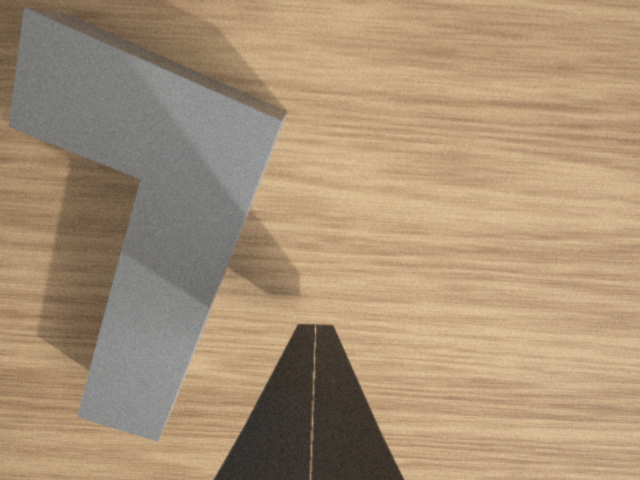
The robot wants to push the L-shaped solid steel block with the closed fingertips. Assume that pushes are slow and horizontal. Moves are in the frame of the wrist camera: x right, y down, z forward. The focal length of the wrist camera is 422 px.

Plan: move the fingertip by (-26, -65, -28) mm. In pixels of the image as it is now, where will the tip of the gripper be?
(198, 70)

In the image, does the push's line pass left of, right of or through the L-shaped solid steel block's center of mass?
Right of it

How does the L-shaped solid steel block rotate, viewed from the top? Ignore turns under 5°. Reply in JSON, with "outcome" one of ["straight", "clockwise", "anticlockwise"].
{"outcome": "anticlockwise"}
